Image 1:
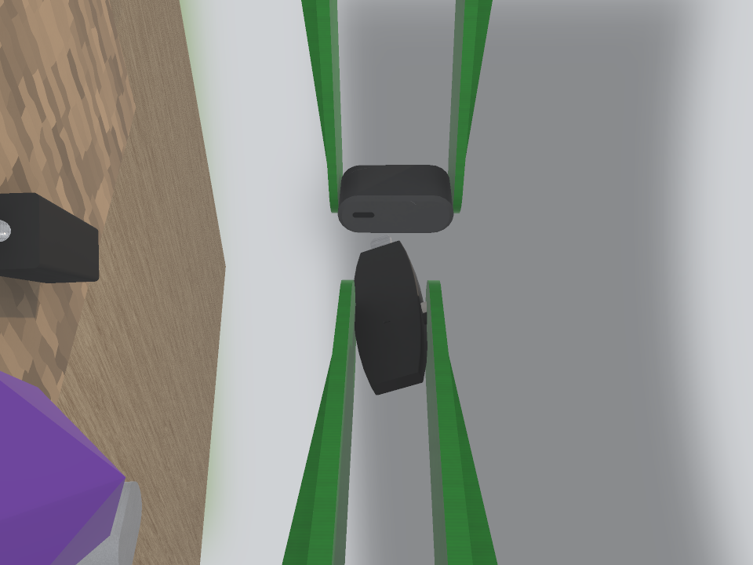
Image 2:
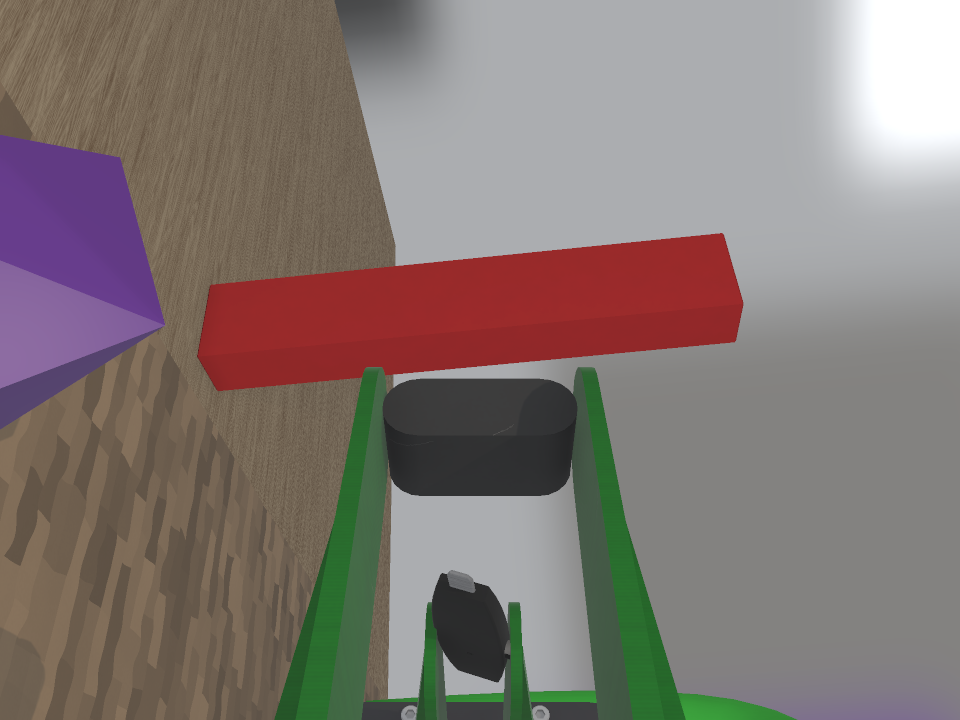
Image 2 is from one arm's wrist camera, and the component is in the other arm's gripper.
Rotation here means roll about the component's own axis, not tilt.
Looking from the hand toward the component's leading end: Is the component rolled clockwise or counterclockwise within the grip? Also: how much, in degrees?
Counterclockwise, 19°

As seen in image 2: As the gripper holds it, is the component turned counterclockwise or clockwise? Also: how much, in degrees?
Clockwise, 19°
